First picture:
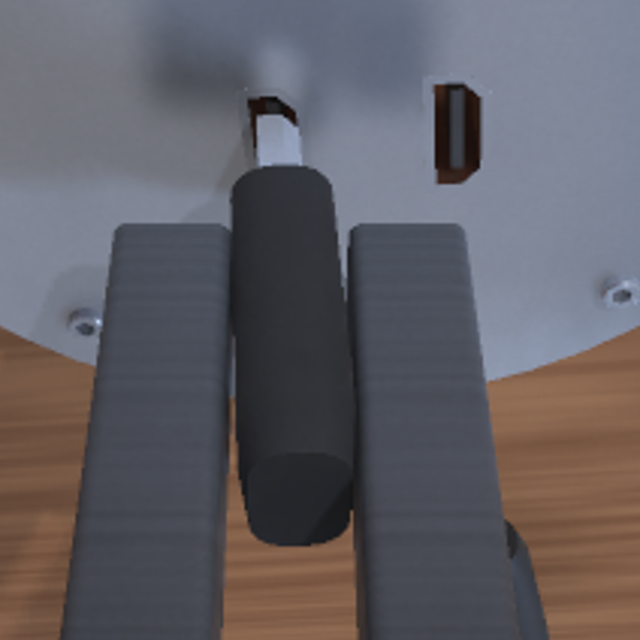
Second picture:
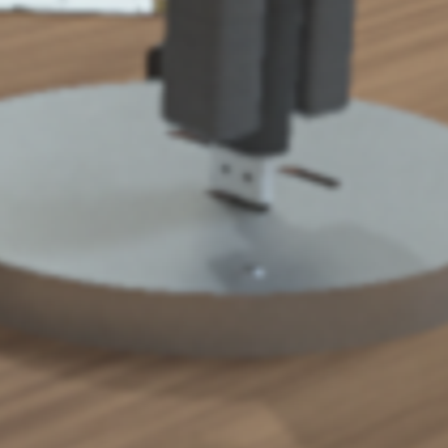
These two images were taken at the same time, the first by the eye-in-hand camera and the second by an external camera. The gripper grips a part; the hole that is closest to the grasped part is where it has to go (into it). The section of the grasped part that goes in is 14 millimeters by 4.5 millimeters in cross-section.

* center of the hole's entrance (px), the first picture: (277, 147)
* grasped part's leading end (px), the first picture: (278, 163)
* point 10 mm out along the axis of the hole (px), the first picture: (276, 211)
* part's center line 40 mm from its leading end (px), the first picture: (297, 468)
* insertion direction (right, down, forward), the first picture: [0.00, -0.71, 0.70]
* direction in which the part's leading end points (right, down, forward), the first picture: [-0.05, -0.69, 0.72]
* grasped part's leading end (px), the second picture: (244, 193)
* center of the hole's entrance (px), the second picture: (239, 200)
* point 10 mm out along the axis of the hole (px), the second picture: (242, 148)
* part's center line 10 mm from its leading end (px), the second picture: (248, 141)
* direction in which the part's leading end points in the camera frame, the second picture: [-0.09, 0.97, 0.22]
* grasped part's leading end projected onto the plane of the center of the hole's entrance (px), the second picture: (243, 201)
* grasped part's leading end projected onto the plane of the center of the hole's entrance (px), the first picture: (278, 153)

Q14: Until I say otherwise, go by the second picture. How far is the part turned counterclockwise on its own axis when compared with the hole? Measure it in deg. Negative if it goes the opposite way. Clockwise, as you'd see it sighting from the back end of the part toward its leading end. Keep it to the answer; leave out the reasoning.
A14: -5
